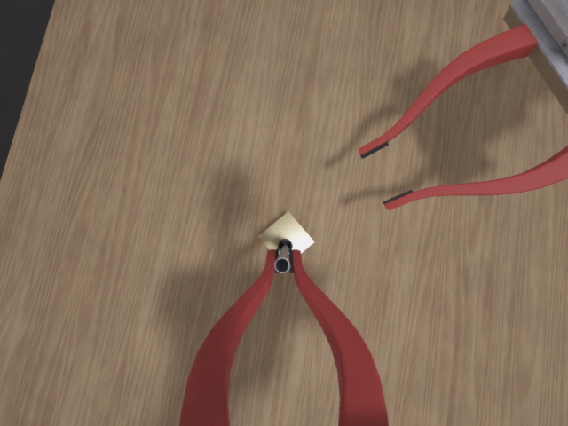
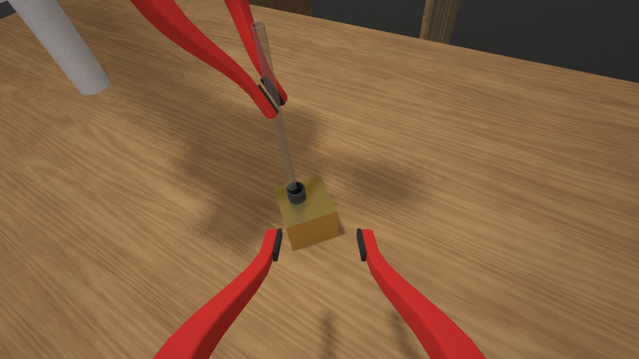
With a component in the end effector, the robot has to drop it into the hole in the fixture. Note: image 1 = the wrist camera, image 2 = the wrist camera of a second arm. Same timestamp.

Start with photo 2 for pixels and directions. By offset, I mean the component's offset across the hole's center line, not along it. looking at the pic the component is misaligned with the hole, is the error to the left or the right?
to the left
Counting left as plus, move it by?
-2.1 mm
